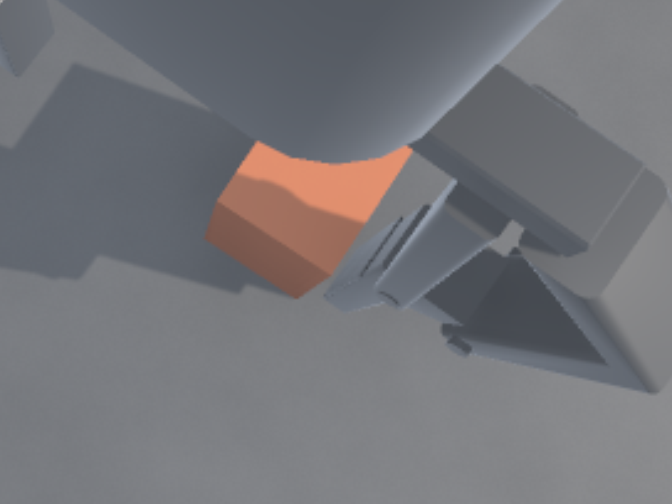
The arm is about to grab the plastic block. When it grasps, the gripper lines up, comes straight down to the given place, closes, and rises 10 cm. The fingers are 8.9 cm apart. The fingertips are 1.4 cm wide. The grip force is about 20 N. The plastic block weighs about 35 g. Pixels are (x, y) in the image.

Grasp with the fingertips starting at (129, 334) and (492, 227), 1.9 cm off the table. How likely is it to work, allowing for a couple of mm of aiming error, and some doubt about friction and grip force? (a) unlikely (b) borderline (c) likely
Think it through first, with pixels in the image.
Way in: clear.
The fingers overlap it by 2.2 cm from their tips.
They meet a corner or a slope.
That's too steep for friction to hold.
Answer: a
